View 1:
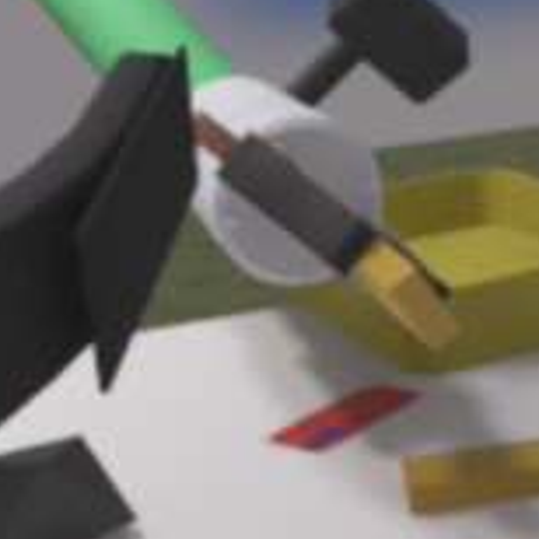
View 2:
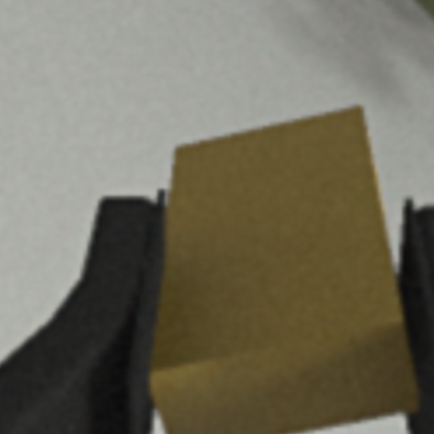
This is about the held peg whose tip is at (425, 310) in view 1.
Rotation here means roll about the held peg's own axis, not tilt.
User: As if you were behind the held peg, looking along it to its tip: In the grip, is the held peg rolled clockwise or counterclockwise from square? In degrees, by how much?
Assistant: Counterclockwise, 15 degrees
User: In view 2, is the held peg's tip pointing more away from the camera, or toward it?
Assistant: Away
